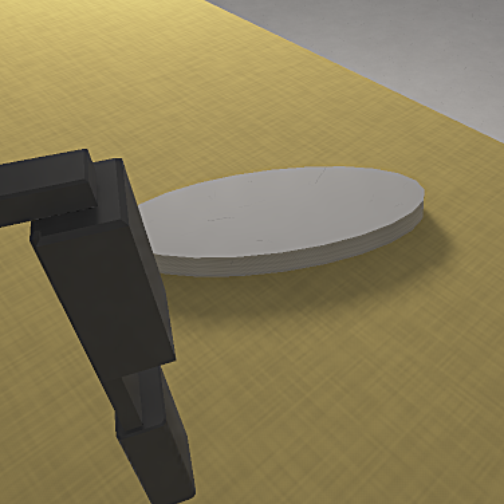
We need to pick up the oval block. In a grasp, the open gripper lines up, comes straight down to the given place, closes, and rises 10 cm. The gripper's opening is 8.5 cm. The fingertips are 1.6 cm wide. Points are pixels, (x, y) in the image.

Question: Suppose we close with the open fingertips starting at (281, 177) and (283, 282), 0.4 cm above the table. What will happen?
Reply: It's held firmly, and lifts cleanly.
